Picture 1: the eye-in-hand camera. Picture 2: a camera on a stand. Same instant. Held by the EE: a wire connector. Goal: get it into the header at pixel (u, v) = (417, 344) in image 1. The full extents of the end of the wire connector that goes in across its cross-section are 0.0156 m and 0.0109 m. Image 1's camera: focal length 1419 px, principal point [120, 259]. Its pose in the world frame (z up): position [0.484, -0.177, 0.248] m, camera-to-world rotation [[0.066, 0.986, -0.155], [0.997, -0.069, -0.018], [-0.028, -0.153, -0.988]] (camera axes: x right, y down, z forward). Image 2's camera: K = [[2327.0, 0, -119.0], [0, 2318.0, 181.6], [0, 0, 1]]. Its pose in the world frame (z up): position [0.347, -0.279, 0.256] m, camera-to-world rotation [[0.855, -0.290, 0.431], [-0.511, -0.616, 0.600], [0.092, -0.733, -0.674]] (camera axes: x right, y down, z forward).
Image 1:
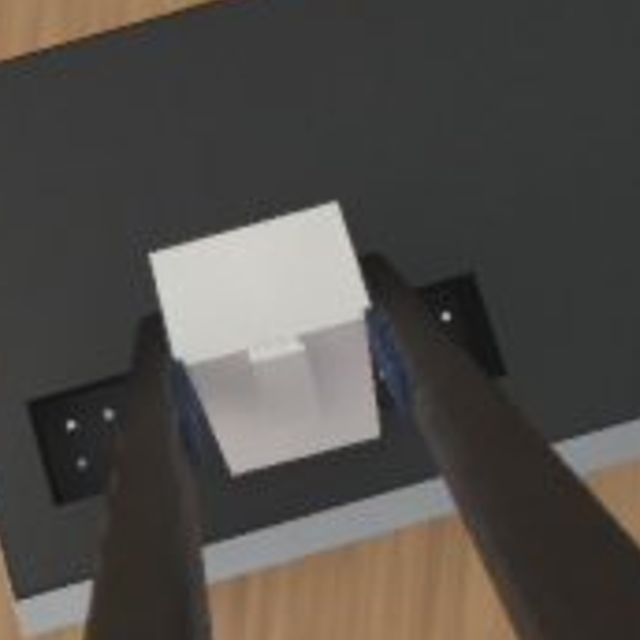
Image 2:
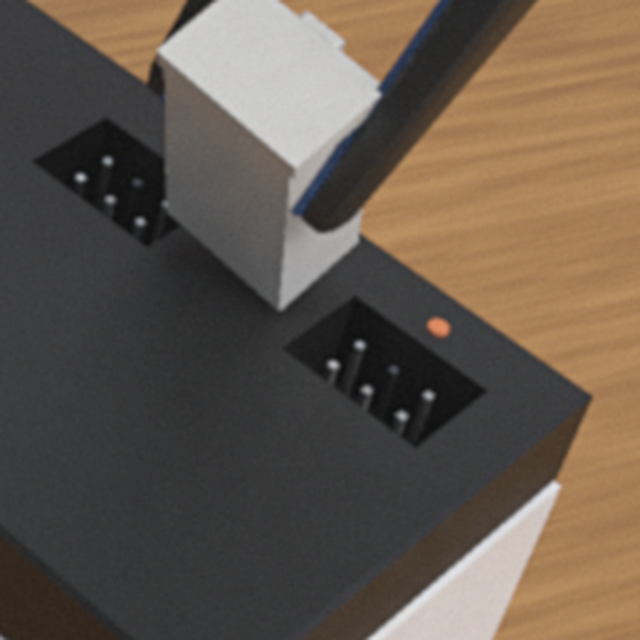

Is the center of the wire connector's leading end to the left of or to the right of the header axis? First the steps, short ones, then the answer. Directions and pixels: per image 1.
Tip at [292, 408], header at [417, 344]
Gap along the axis ≈ 2.9 mm
Pushed straight in, it lands at [290, 410]
Its miss has a component of 128.5 px to the left
Scale that way ≈ 9.43 px/mm
Offset = 128.5 / 9.43 = 13.6 mm
=> left

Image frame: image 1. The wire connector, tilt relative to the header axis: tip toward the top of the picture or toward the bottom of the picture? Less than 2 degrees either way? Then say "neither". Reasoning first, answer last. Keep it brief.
Tip at [292, 408]
20 mm back along its center line: [271, 330]
If it were straight, that would be at [313, 397]
The difference has a component of 69.2 px toward the top of the picture
At about 10.97 px/mm, that's 69.2 / 10.97 = 6.3 mm
Its rear end leans asin(6.3 / 20) = 18° that way, so its tip points toward the bottom of the picture
=> down

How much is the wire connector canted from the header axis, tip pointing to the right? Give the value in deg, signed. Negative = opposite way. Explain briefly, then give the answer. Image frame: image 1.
Tip at [292, 408]
20 mm back along its center line: [271, 330]
If it were straight, that would be at [313, 397]
The difference has a component of 39.7 px to the left
At about 11.0 px/mm, that's 39.7 / 11.0 = 3.6 mm
Its rear end leans asin(3.6 / 20) = 10° that way, so its tip points to the right
=> 10

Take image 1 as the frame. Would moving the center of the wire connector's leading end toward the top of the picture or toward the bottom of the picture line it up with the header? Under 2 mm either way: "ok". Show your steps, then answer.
Tip at [292, 408], header at [417, 344]
Gap along the axis ≈ 2.9 mm
Pushed straight in, it lands at [290, 410]
Its miss has a component of 65.6 px toward the bottom of the picture
Scale that way ≈ 9.4 px/mm
Offset = 65.6 / 9.4 = 7.0 mm
=> up

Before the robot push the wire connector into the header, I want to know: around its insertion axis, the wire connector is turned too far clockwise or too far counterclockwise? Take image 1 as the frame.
Too far clockwise
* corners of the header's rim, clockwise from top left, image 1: [327, 313], [473, 271], [507, 375], [360, 418]
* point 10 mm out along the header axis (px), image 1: [435, 334]
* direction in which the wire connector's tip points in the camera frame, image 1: [0.21, 0.45, 0.87]
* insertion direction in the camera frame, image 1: [0.03, 0.15, 0.99]
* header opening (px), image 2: [126, 180]
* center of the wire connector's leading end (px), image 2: [261, 227]
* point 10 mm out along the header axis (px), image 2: [142, 107]
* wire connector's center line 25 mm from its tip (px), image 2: [269, 97]
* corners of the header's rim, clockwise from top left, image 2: [30, 161], [106, 116], [222, 199], [147, 248]
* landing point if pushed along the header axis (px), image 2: [255, 248]

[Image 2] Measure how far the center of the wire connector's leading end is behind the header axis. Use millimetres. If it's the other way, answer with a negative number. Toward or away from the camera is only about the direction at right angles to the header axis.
-5.4

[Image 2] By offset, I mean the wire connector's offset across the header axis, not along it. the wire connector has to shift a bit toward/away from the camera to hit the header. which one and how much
away, 5.4 mm
